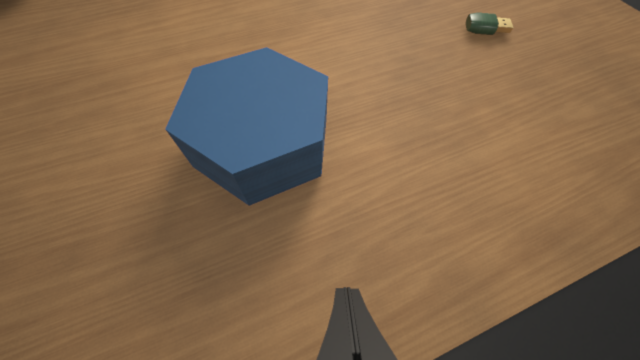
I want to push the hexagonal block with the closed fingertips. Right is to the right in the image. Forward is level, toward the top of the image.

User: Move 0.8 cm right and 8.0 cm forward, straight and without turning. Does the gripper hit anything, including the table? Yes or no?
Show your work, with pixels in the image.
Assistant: Path of the gripper's tip: (345, 304) to (355, 128)
Height above the table: 2.4 cm to 2.4 cm
Nothing is in the way.
Answer: No

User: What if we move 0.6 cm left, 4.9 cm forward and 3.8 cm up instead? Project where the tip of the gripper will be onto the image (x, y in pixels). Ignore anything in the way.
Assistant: (330, 127)
